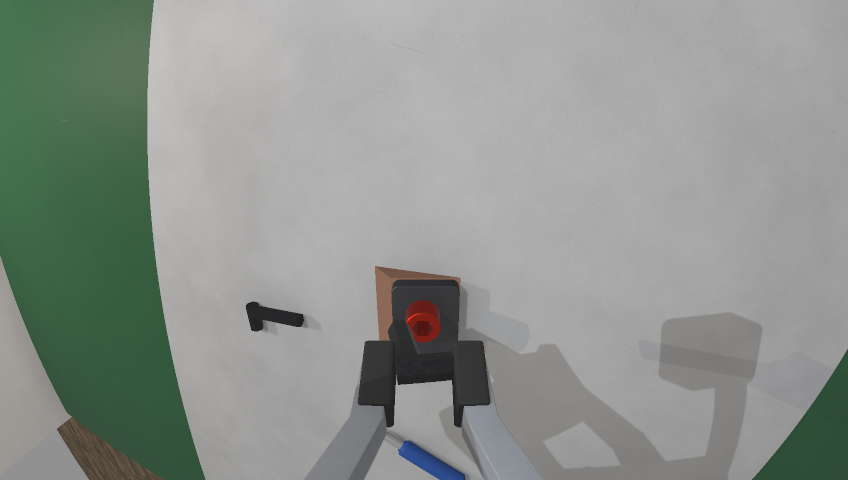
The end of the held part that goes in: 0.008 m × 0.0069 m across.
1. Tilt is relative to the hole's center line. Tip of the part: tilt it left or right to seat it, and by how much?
Right by 8°
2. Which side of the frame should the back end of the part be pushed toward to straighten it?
Left
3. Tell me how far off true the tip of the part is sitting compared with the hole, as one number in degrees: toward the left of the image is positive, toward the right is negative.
8°
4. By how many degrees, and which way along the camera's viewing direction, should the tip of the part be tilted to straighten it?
14° toward the camera
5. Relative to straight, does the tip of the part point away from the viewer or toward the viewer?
away
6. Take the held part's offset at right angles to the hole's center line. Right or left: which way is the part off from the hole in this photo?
It's off to the left.
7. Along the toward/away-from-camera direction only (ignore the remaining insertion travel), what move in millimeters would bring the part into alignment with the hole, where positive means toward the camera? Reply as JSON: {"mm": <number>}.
{"mm": -14.5}
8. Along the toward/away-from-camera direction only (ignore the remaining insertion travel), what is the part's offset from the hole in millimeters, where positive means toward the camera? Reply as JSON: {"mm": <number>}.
{"mm": 14.5}
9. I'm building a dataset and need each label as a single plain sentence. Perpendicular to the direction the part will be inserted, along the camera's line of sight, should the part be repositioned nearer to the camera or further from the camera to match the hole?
It should be repositioned further from the camera.
